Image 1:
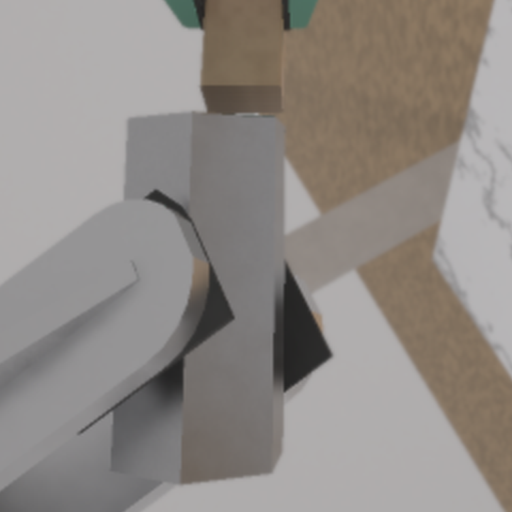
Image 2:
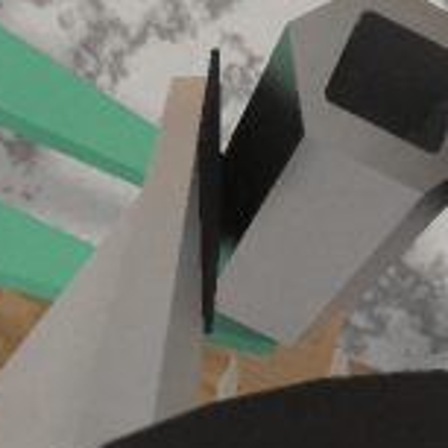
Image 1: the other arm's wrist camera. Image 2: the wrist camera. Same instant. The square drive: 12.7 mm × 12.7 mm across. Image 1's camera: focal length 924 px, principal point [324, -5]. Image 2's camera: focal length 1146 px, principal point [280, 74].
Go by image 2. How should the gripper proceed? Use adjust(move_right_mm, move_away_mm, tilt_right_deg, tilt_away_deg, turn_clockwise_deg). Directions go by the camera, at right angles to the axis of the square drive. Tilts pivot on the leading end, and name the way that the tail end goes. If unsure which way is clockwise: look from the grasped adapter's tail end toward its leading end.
adjust(3.7, 3.9, -12, 4, 5)
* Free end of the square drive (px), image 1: [243, 99]
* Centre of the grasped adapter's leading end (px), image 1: [209, 121]
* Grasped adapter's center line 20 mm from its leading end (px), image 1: [205, 253]
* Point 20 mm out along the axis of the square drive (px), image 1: [238, 224]
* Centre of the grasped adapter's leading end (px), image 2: [277, 256]
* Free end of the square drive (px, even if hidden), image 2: [304, 250]
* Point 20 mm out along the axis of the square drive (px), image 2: [316, 176]
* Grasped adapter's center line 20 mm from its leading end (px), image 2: [319, 195]
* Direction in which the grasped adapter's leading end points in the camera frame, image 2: [-0.26, 0.51, 0.82]
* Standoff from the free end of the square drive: 4.4 mm
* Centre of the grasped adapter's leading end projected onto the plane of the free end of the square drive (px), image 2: [275, 271]
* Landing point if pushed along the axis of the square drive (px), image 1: [210, 94]

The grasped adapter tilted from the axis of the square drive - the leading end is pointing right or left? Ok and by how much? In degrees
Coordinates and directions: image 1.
1° left
